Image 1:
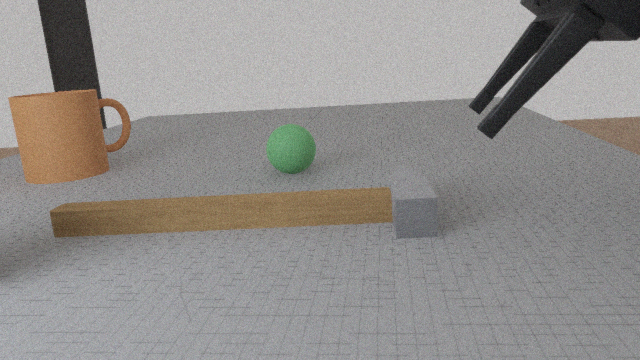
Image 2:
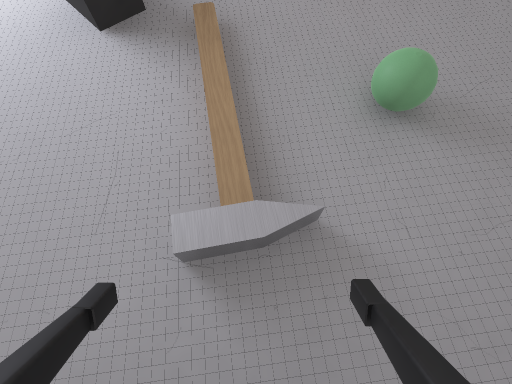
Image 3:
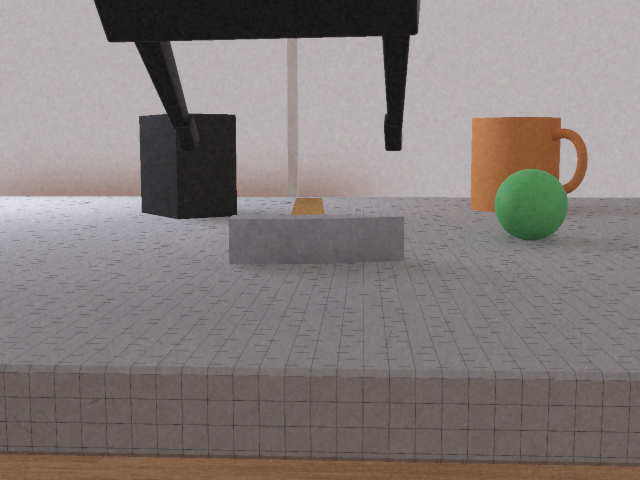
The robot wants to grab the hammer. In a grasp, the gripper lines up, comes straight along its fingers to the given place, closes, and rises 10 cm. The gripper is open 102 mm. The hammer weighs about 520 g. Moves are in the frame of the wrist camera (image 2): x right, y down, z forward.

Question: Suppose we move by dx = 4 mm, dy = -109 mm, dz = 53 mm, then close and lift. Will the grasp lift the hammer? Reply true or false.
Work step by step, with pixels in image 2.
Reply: Open fingertips: [166, 89] and [326, 87]
Their height above the table: 71 mm
Way in: clear.
Between the pads: nothing. They close 63 mm short of it.
Answer: false
